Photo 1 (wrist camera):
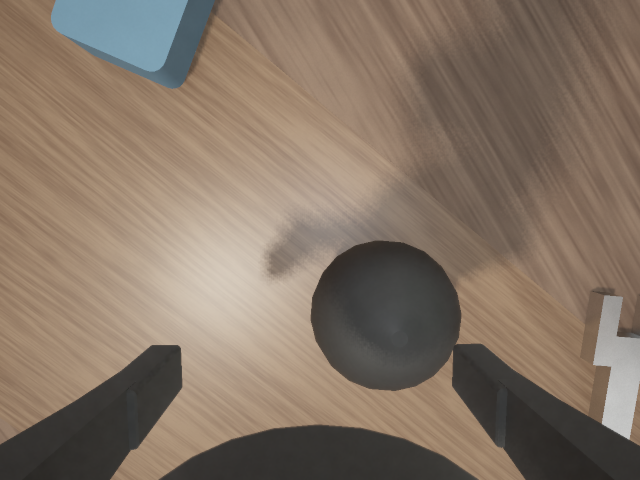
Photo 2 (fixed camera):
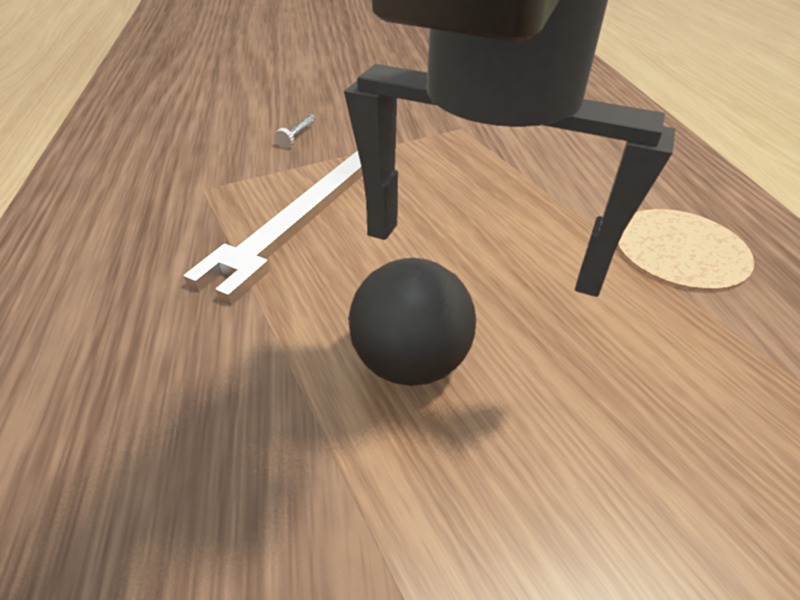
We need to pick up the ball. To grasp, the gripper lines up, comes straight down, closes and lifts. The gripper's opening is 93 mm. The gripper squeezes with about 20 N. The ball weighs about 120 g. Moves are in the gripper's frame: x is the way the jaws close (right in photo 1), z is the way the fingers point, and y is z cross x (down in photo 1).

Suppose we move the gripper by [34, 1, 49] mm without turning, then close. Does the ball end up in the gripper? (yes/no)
yes

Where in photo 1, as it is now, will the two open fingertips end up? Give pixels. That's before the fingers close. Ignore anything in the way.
[291, 323] and [484, 323]

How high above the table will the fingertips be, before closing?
45 mm

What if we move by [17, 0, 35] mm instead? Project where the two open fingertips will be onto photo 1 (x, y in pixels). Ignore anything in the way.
[250, 331] and [461, 330]

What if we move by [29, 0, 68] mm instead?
[284, 310] and [459, 309]

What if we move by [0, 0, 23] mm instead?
[203, 341] and [431, 341]

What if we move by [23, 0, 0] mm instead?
[249, 366] and [518, 365]
